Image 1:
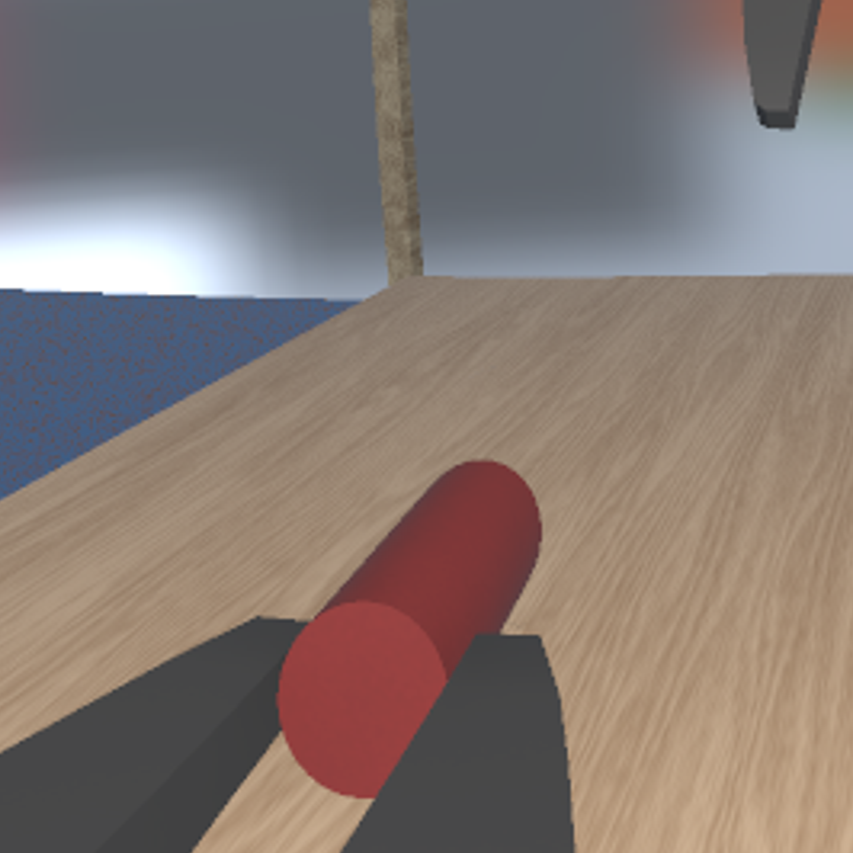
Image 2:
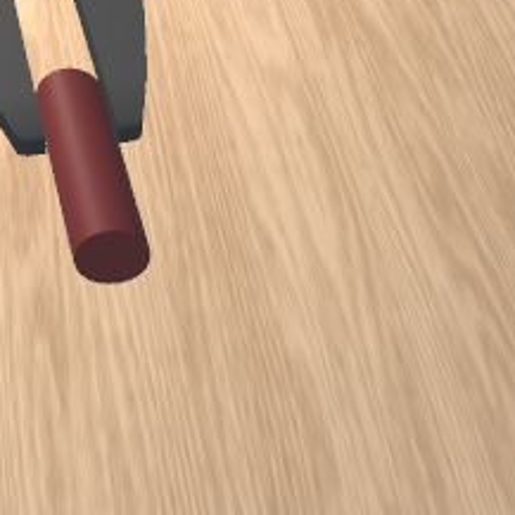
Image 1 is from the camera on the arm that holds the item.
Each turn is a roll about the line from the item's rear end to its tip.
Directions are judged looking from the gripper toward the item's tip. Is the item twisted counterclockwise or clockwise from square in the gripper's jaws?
Clockwise
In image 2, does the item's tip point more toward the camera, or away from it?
Toward
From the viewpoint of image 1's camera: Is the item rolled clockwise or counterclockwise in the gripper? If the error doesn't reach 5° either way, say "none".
Clockwise
